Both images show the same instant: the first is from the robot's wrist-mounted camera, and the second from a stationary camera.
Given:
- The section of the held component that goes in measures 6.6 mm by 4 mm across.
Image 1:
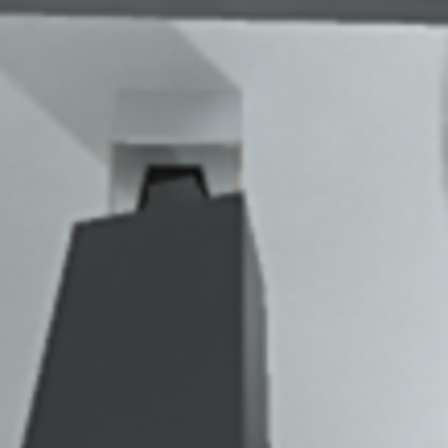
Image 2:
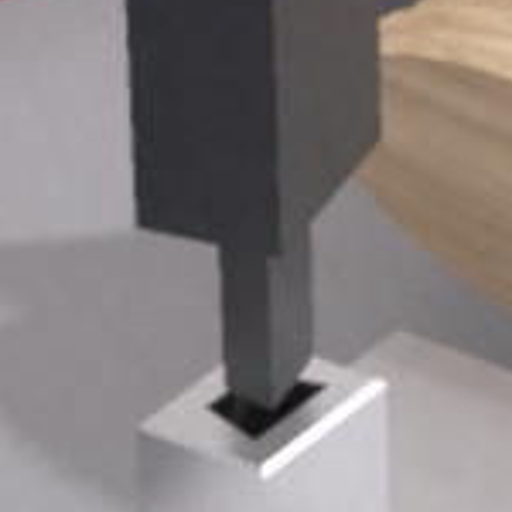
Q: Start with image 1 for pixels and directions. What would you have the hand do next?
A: Twist the held component 13 degrees clockwise, as seen from its back end. Then push it straight in.
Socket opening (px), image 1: [174, 188]
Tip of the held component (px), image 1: [176, 196]
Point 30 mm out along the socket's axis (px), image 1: [162, 313]
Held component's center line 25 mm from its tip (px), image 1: [166, 299]
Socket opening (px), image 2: [261, 400]
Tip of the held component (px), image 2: [266, 383]
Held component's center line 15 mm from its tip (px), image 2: [259, 186]
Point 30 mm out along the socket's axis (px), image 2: [248, 1]
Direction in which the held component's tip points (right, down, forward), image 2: [0.05, 0.83, 0.55]
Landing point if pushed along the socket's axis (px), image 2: [266, 401]
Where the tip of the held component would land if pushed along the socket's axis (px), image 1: [176, 191]

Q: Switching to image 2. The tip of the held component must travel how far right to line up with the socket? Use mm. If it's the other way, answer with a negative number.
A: 0

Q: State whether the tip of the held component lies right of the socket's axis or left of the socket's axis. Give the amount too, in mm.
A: 0 mm
